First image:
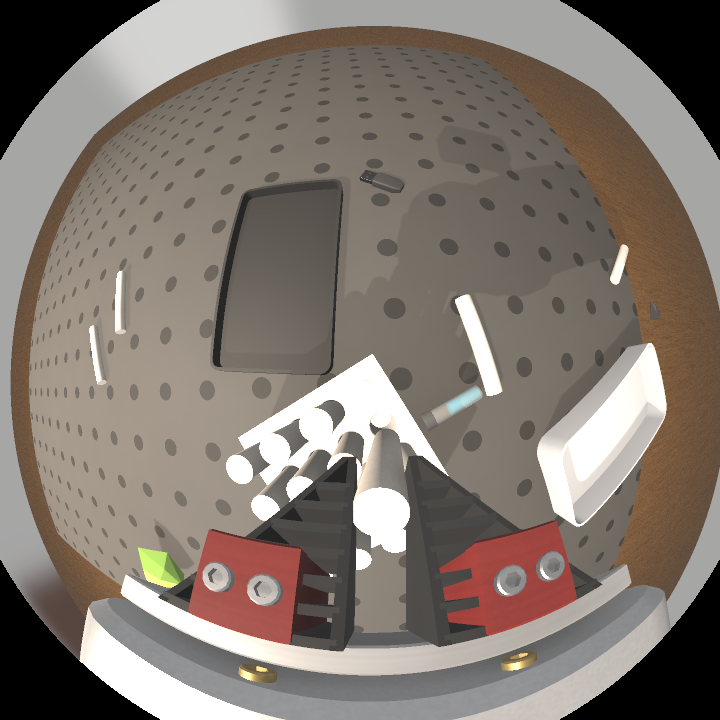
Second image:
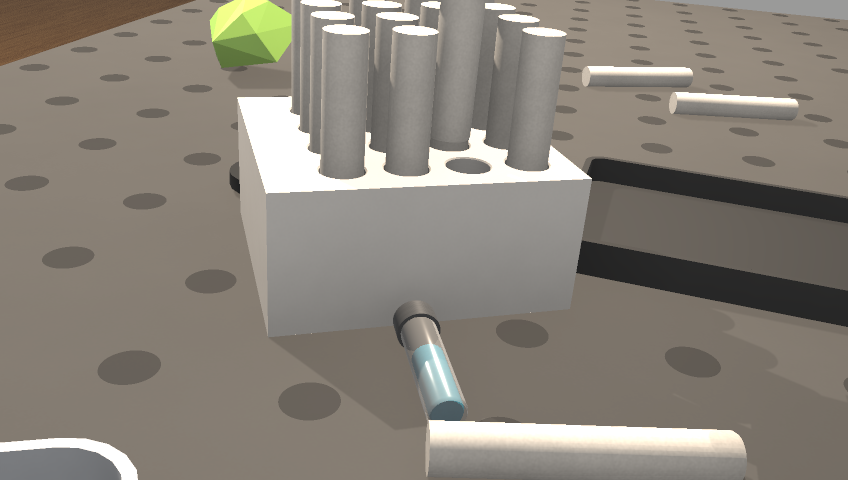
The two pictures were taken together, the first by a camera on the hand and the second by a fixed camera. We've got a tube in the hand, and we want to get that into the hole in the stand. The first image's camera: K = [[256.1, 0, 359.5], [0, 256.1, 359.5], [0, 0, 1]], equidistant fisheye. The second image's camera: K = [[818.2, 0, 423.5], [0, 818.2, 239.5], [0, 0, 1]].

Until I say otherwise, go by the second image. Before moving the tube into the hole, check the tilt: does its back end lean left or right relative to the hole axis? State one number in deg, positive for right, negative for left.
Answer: 1

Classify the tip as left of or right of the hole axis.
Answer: Left

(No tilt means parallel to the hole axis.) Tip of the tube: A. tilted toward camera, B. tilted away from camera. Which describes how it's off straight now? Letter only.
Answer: A

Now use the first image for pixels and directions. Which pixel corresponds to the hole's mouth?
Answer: (383, 425)

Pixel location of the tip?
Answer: (386, 440)

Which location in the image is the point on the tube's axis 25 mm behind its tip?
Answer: (385, 455)

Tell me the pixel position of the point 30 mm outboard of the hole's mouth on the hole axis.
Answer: (387, 437)

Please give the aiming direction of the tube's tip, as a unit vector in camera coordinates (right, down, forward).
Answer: [0.12, 0.09, 0.99]

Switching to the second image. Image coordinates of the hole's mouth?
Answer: (468, 165)

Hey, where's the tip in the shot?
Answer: (448, 137)

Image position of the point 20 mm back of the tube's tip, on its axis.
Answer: (456, 68)

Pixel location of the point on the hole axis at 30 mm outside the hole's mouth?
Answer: (478, 64)

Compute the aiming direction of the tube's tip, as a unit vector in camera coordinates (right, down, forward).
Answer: [-0.09, 0.93, 0.36]

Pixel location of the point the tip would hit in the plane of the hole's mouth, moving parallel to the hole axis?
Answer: (446, 163)

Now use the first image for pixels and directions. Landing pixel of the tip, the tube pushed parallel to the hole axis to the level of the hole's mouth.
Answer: (385, 437)
